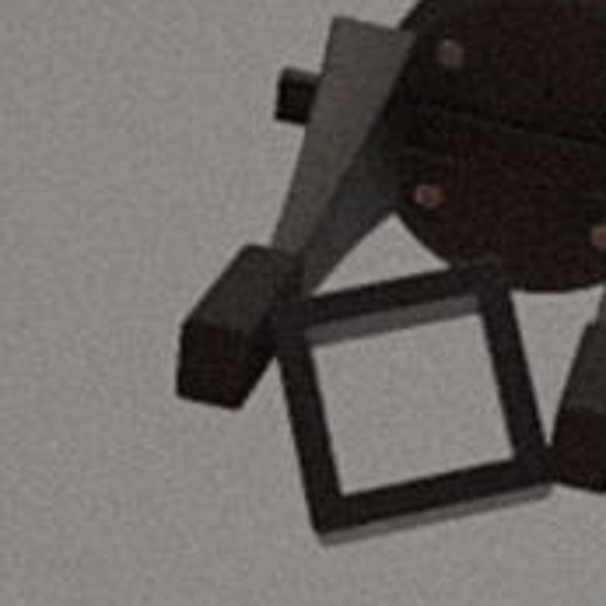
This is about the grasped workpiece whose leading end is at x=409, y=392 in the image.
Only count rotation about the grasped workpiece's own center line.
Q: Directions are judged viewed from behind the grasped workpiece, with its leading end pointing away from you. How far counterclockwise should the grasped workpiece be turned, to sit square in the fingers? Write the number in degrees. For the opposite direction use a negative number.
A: 26.2
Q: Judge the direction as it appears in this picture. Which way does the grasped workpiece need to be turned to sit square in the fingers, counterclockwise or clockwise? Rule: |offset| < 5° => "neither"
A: Clockwise
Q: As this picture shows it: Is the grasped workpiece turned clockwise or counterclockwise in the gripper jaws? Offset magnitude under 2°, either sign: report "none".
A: Counterclockwise
